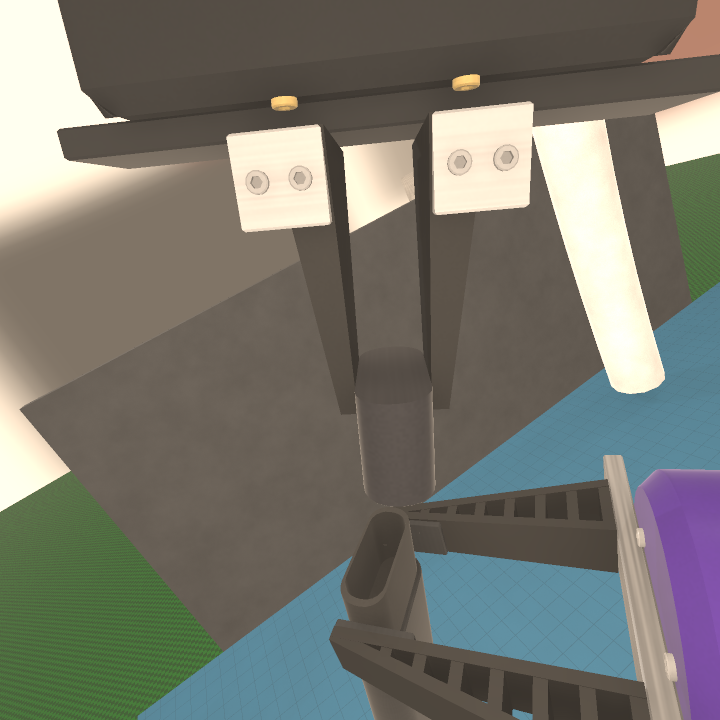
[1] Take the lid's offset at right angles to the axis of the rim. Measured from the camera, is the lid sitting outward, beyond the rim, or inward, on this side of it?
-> Outward
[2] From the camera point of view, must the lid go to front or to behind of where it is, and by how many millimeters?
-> To front, 3.5 mm
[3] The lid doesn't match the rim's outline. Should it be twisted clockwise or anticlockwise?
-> clockwise
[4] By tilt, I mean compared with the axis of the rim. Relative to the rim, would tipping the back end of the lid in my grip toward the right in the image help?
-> No
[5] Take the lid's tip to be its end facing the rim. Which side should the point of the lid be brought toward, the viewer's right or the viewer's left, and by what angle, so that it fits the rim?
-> The viewer's right, 5°
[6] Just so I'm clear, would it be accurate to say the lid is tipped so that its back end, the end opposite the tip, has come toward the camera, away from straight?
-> No
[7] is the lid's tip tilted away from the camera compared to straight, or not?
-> no
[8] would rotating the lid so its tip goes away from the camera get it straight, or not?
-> yes
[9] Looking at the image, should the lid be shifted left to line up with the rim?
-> Yes
